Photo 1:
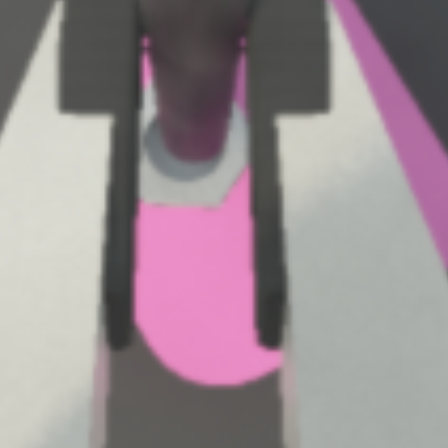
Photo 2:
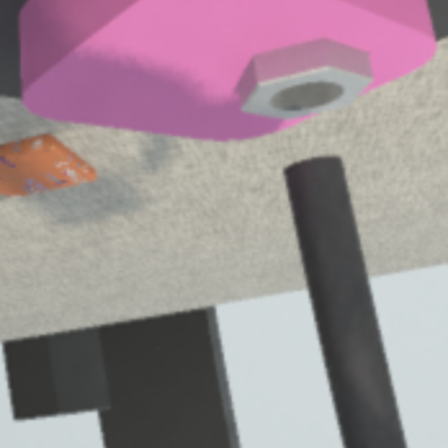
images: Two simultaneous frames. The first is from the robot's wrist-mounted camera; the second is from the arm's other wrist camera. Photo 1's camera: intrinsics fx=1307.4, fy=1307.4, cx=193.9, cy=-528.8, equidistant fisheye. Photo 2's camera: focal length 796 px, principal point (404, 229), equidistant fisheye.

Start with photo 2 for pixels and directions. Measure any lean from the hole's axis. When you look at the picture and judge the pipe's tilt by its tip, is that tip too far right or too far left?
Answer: The tip is too far left.
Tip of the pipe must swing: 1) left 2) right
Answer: 2
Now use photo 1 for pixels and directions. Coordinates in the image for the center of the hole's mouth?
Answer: (185, 142)
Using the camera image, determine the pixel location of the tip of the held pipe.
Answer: (194, 131)
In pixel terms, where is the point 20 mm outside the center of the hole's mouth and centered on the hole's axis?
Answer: (188, 124)
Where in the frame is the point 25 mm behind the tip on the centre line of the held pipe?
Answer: (194, 101)
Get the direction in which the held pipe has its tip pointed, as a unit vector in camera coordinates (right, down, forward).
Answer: [0.00, 0.61, 0.79]
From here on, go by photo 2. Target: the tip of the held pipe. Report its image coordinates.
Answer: (312, 165)
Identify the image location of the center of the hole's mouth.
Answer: (306, 96)
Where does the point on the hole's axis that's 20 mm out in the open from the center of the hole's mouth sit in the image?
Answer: (327, 212)
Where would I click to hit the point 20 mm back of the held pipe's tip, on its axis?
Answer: (338, 285)
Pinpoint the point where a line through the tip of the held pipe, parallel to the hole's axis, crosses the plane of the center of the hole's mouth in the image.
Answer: (301, 98)
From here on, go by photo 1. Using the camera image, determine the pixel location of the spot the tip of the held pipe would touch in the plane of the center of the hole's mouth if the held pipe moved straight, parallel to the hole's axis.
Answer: (192, 141)
